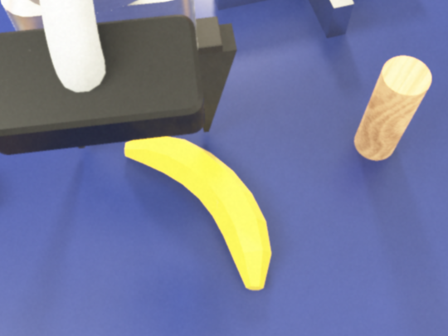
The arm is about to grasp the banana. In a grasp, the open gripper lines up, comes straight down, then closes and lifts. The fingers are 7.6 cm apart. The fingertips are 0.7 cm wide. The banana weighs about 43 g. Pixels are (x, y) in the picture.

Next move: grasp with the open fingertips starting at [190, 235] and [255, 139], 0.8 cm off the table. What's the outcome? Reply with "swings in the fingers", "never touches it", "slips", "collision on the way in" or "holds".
holds
